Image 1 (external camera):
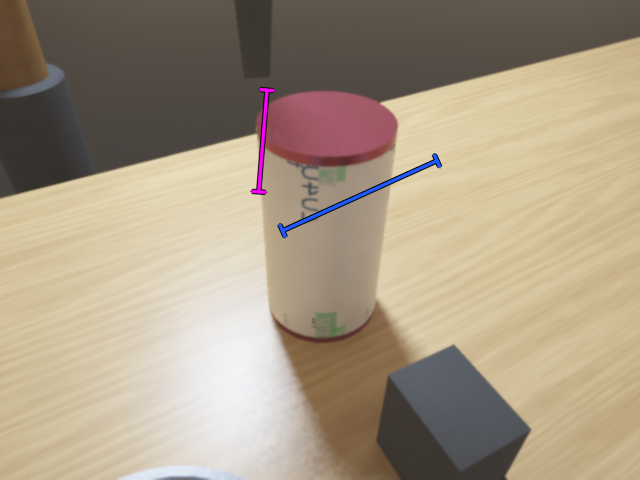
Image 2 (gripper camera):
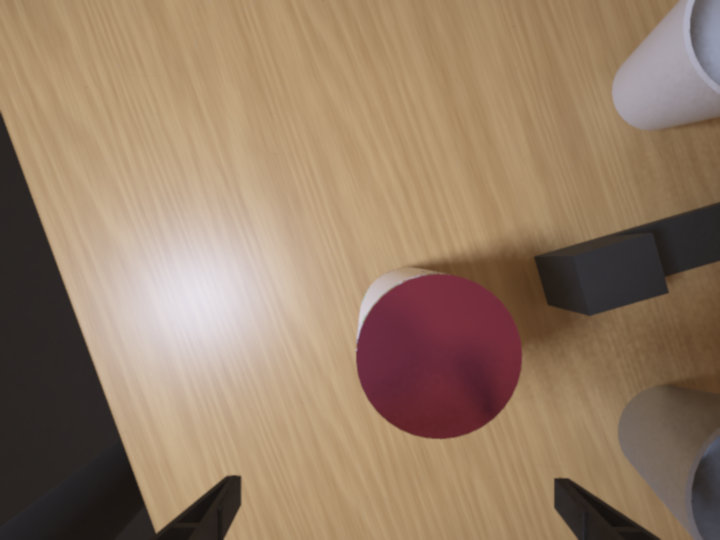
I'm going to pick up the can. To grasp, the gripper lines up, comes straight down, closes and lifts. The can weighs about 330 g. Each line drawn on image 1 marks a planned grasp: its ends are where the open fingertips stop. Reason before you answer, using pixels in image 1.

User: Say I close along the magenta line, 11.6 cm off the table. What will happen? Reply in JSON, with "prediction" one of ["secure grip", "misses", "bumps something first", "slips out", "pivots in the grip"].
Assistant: Open fingertips: [266, 90] and [258, 191]
Way in: clear.
The fingers overlap it by 0.6 cm from their tips.
They meet a corner or a slope.
That's too steep for friction to hold.
Answer: {"prediction": "slips out"}
